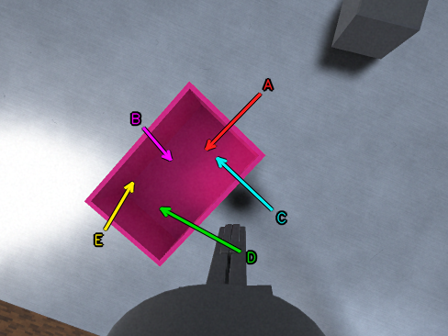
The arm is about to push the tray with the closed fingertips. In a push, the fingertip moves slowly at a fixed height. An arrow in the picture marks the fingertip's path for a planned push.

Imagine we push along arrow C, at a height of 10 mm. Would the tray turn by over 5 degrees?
Yes.
